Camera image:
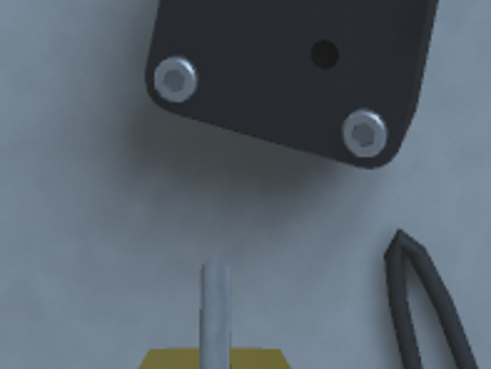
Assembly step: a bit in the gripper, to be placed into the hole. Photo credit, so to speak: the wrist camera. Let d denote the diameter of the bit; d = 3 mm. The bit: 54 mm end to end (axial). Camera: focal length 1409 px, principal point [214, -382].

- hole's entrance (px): [324, 54]
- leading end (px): [215, 271]
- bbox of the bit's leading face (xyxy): [200, 256, 229, 285]
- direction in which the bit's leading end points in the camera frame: [0.00, 0.00, 1.00]
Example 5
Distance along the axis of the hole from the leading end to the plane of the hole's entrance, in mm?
Unclear from nearly end-on: probably 56 to 79 mm. A side view would help.
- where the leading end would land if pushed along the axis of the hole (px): [325, 113]
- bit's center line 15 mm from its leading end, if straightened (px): [176, 327]
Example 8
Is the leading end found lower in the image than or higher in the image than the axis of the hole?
lower
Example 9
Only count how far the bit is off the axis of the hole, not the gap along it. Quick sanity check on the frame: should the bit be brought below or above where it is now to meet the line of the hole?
Above
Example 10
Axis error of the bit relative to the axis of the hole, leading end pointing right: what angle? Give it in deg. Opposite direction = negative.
-14
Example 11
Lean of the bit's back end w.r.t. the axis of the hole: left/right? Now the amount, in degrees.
right, 14°
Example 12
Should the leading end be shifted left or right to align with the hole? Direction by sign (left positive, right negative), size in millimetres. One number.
0.0
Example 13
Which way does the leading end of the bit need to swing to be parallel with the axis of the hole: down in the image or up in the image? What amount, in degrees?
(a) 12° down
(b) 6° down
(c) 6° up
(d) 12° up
b
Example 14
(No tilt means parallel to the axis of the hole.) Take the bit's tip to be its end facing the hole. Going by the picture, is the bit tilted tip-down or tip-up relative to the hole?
tip-up
